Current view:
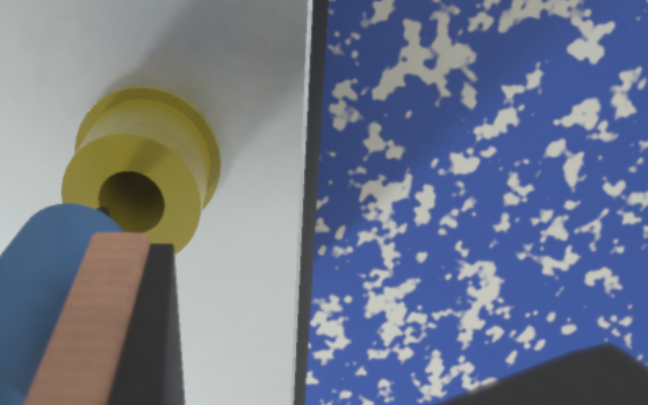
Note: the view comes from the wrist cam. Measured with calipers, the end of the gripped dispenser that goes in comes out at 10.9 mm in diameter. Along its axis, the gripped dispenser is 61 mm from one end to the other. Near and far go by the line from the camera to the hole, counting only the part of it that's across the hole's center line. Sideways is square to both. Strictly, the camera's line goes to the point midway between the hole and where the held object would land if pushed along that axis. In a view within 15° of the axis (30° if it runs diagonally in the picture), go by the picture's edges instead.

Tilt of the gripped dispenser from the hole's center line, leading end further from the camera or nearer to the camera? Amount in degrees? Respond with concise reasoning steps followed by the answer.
Leading end at (103, 212)
50 mm back along its center line: (11, 374)
If it were straight, that would be at (18, 393)
The difference has a component of 15.5 px nearer to the camera
At about 6.78 px/mm, that's 15.5 / 6.78 = 2.3 mm
Its tail end leans asin(2.3 / 50) = 3° that way, so its leading end points further from the camera
Answer: Further, 3°

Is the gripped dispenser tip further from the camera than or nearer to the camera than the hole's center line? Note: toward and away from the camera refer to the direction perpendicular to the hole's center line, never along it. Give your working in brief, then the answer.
Leading end at (103, 212), hole at (131, 203)
Gap along the axis ≈ 2.4 mm
Pushed straight in, it lands at (106, 206)
Its miss has a component of 14.1 px further from the camera
Scale that way ≈ 5.32 px/mm
Offset = 14.1 / 5.32 = 2.7 mm
Answer: Further

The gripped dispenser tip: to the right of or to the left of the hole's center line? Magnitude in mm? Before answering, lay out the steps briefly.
Leading end at (103, 212), hole at (131, 203)
Gap along the axis ≈ 2.4 mm
Pushed straight in, it lands at (106, 206)
Its miss has a component of 21.8 px to the left
Scale that way ≈ 6.11 px/mm
Offset = 21.8 / 6.11 = 3.6 mm
Answer: Left, 3.6 mm

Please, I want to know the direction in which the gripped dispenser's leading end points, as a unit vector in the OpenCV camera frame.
[0.01, -0.54, 0.84]

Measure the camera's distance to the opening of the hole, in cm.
13.3 cm

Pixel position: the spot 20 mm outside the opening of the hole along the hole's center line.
(109, 257)
